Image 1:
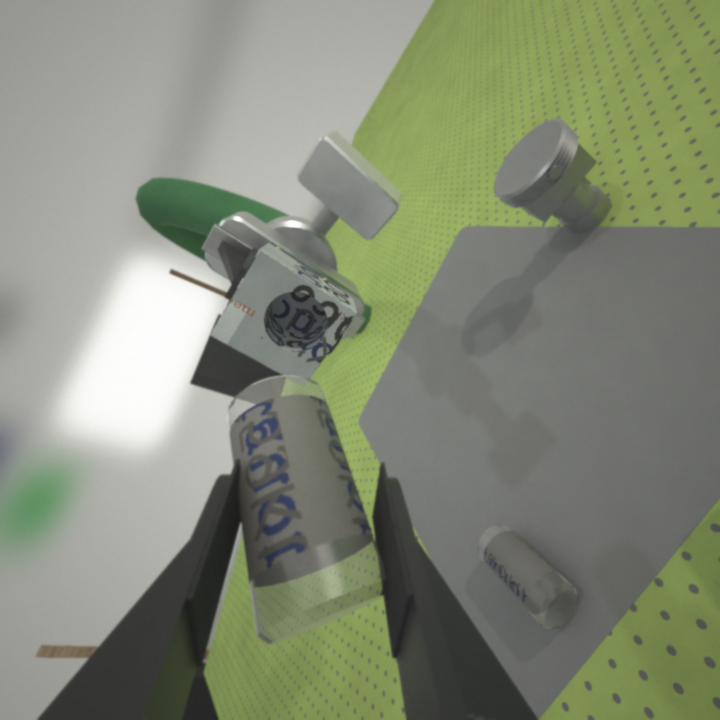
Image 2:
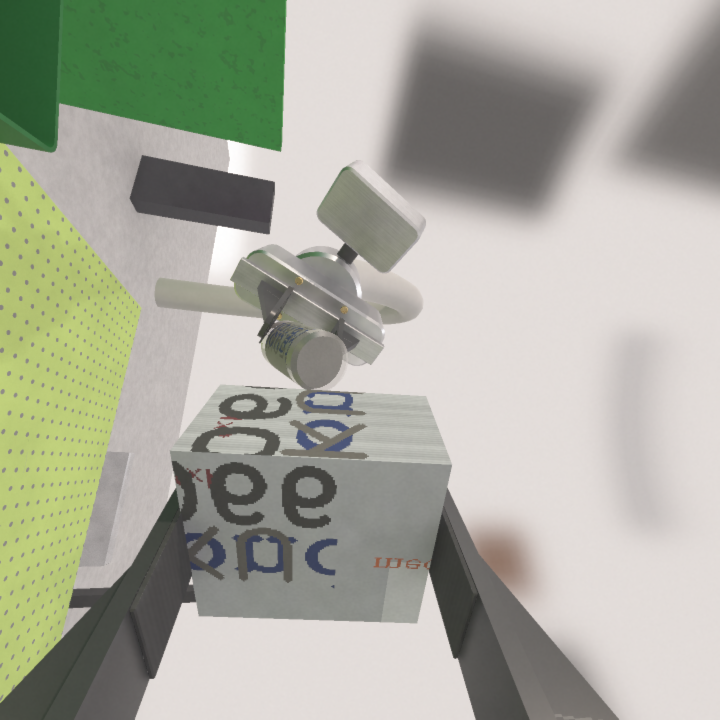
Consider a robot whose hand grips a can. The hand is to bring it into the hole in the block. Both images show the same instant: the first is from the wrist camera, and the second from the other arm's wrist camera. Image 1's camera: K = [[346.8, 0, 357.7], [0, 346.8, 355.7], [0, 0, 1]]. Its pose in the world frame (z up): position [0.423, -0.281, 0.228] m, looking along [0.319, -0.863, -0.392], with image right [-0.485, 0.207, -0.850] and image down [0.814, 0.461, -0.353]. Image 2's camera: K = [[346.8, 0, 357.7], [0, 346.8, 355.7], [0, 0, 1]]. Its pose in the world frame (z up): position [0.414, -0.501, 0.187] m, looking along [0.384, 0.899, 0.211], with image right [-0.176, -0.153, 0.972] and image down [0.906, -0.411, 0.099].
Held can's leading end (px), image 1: (276, 400)
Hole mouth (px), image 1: (296, 322)
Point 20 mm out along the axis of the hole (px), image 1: (292, 338)
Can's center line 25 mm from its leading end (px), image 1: (296, 483)
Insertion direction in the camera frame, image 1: [-0.08, -0.40, 0.91]
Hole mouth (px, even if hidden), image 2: (305, 452)
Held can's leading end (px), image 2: (322, 362)
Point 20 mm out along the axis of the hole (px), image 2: (313, 411)
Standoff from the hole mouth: 63 mm
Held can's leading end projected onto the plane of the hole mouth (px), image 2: (302, 460)
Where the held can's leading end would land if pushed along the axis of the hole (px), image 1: (294, 328)

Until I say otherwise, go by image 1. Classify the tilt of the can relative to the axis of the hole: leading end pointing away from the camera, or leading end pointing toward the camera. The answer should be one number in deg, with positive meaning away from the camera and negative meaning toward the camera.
-21

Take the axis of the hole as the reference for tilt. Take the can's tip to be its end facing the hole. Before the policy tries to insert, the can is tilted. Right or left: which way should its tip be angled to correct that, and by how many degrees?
Right, 23 degrees

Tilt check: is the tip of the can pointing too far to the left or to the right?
left

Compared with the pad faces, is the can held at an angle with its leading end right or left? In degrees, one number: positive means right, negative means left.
-18

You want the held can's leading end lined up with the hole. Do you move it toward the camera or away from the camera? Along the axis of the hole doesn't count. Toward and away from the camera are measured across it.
Toward

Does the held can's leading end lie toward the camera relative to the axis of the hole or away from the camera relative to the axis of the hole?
Away
